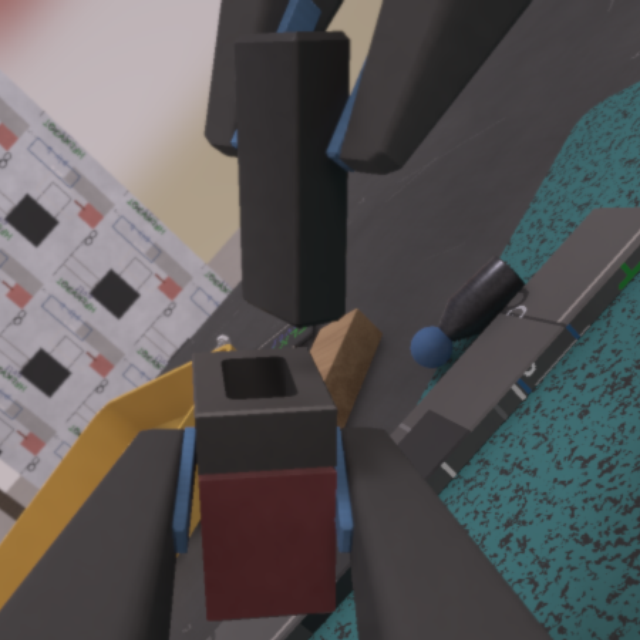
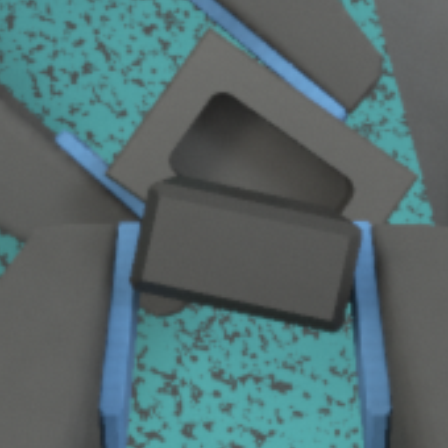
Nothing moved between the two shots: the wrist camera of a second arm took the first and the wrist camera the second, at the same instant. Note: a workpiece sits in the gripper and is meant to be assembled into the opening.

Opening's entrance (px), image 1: (257, 376)
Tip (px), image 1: (292, 312)
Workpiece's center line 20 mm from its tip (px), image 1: (290, 168)
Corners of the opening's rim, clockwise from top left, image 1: (220, 359), (284, 355), (299, 396), (226, 400)
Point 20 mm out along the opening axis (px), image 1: (253, 238)
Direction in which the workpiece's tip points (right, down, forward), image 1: [0.02, 0.92, 0.40]
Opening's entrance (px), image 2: (261, 175)
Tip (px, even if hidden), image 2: (245, 232)
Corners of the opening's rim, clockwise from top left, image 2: (218, 85), (360, 186), (304, 265), (162, 164)
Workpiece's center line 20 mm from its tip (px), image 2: (245, 244)
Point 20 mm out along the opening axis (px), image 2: (270, 183)
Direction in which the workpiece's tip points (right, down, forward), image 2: [0.02, 0.00, 1.00]
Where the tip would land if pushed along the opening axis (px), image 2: (243, 226)
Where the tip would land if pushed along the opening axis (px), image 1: (292, 371)

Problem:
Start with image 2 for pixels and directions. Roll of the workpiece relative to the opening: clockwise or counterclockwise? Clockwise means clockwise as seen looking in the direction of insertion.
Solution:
Counterclockwise

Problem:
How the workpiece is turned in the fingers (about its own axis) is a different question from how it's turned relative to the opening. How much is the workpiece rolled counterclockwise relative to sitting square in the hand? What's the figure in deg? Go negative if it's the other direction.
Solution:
-12

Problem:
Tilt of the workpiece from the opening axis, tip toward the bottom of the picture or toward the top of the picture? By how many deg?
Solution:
1° down

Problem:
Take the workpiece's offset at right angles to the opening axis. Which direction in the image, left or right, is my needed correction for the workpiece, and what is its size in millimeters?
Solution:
Right, 1.9 mm

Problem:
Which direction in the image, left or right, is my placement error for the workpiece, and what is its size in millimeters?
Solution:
Left, 1.9 mm

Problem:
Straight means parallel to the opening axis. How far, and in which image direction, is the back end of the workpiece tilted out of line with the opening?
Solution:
2° to the left

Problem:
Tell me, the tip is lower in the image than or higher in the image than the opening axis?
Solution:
Lower

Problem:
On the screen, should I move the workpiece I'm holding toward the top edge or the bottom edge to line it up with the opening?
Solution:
top

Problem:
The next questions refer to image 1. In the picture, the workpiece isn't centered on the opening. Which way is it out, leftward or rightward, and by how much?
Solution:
Rightward, 5.2 mm

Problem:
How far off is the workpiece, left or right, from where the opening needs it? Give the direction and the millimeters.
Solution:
5.2 mm right
